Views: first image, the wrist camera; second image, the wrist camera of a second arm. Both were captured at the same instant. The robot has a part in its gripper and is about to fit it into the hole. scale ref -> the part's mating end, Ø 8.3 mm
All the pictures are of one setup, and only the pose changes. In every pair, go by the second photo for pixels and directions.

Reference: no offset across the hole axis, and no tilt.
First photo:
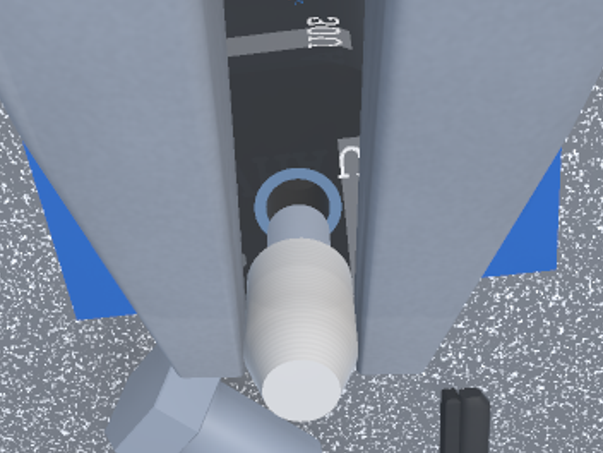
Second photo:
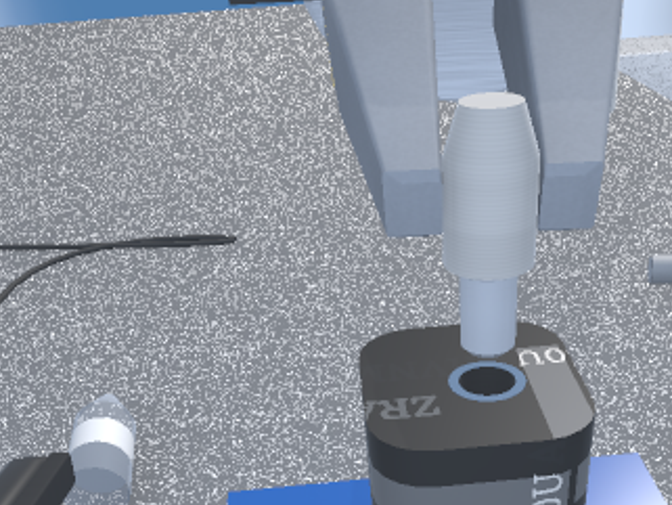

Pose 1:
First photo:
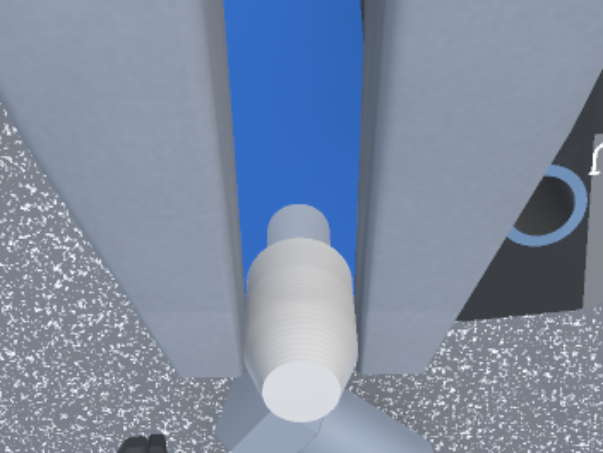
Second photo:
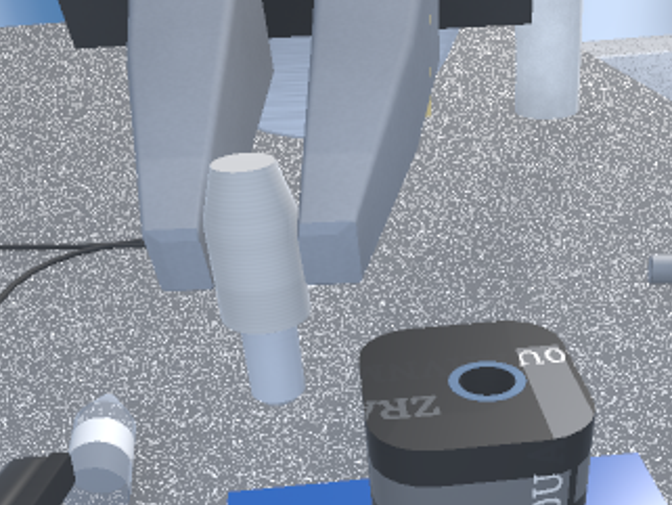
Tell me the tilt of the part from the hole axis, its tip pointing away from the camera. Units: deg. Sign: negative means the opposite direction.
0.0

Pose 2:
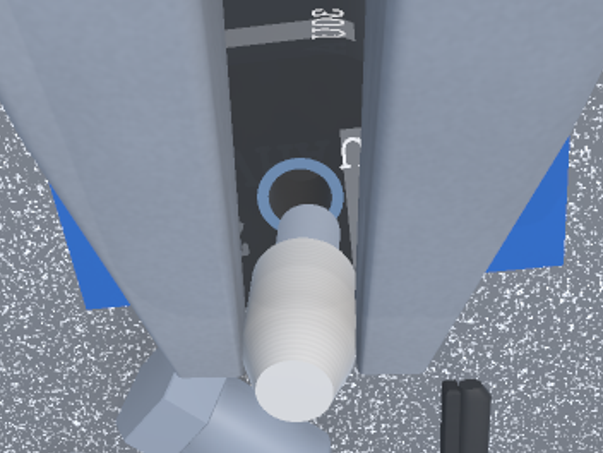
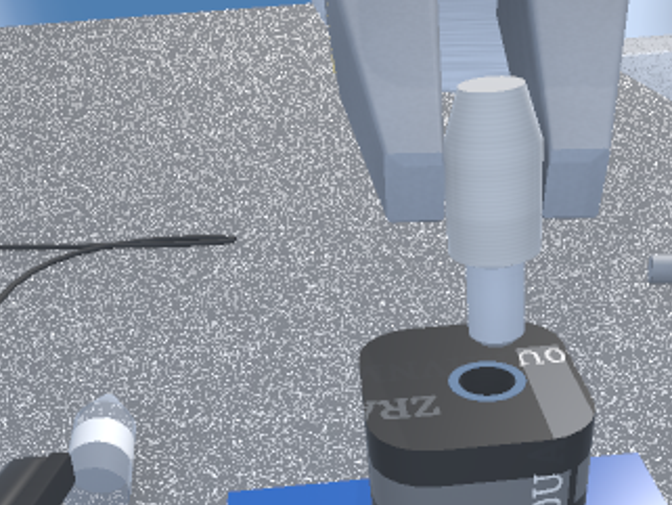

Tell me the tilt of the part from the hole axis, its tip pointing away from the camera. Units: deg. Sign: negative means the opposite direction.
0.4
